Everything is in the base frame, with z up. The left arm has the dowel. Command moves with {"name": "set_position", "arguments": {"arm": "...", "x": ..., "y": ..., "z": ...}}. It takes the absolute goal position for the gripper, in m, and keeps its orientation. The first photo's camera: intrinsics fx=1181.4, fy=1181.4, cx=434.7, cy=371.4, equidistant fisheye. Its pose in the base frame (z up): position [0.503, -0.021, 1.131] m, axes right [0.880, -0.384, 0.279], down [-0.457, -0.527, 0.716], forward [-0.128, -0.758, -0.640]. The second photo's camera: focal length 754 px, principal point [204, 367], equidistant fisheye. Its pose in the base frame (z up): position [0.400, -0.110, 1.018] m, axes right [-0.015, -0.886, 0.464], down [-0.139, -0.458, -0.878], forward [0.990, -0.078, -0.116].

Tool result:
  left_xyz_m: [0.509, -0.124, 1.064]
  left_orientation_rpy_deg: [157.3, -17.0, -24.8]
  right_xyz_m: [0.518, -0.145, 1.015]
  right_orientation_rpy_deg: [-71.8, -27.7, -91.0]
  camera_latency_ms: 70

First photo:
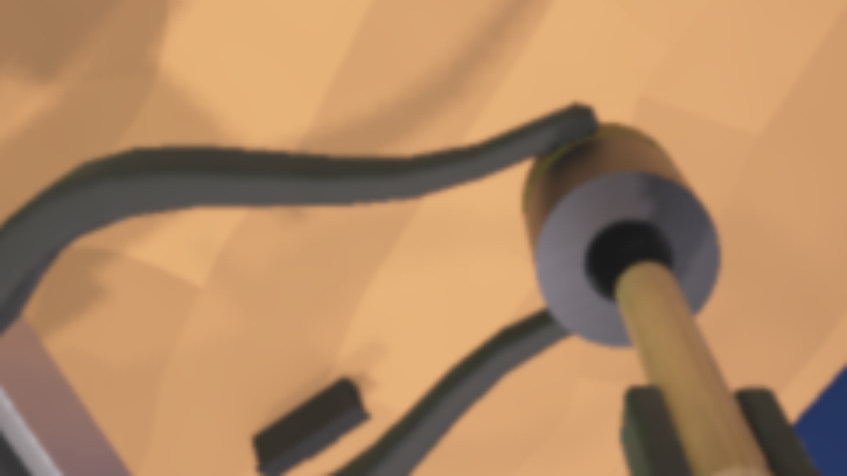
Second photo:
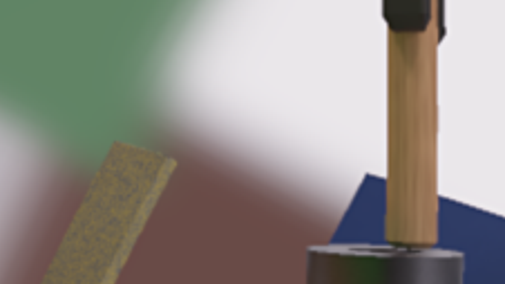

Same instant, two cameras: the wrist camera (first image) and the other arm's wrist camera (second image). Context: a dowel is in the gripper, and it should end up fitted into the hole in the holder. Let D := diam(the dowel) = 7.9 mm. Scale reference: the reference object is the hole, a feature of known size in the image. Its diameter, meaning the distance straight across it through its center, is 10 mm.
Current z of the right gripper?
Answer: 1.015 m
